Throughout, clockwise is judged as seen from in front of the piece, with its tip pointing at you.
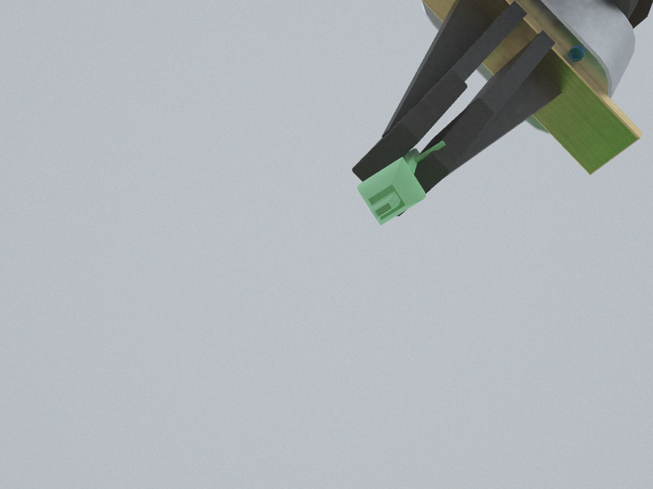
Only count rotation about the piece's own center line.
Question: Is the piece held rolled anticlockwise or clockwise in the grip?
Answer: clockwise
